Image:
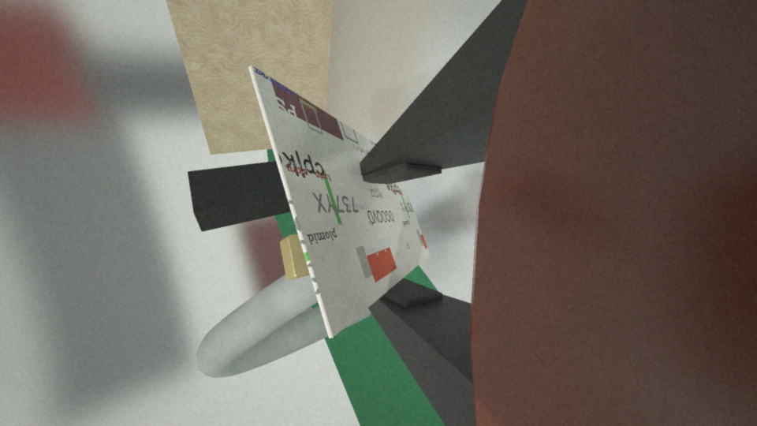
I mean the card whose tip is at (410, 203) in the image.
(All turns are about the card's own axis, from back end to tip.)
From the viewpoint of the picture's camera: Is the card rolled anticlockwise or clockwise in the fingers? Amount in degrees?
anticlockwise, 20°
